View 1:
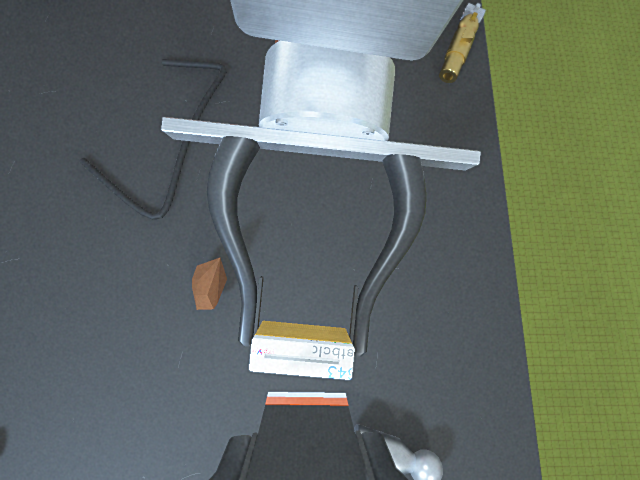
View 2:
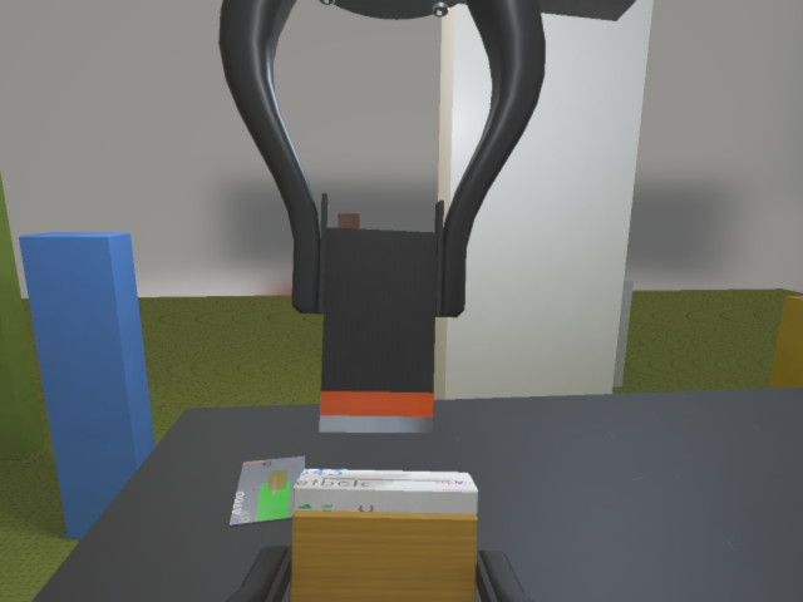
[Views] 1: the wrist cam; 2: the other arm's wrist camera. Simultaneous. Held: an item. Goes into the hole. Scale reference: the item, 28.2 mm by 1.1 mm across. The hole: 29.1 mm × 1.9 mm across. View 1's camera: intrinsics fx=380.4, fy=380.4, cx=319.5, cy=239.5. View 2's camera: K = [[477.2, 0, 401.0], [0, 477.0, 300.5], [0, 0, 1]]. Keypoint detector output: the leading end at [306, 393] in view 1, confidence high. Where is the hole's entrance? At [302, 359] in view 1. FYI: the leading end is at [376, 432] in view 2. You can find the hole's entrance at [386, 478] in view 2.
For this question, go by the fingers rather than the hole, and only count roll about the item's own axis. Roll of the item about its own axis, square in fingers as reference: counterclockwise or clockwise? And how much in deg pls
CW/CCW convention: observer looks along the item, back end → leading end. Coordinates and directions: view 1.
1.8 degrees clockwise

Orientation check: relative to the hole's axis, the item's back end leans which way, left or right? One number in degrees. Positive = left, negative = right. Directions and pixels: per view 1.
0.0

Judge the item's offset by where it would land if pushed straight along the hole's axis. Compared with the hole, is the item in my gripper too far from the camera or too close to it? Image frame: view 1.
It's too far from the camera.

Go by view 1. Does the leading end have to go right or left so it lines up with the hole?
left

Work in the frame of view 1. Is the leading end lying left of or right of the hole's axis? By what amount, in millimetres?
2.1 mm right

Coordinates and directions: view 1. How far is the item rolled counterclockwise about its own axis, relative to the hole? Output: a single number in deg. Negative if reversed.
4.1

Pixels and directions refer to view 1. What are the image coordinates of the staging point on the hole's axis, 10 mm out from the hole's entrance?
[301, 367]

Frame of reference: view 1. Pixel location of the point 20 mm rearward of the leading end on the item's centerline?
[306, 419]

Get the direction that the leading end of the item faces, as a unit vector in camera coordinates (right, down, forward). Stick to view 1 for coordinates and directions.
[-0.03, 0.00, 1.00]

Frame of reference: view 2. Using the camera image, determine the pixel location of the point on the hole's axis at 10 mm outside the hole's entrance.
[387, 434]

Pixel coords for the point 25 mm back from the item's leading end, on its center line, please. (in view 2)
[379, 332]

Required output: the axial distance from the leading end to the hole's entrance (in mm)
8.3

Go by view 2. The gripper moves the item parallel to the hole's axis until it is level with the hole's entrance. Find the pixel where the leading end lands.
[375, 465]

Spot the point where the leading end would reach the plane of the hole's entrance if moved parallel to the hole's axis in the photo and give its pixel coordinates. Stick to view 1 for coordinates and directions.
[306, 385]
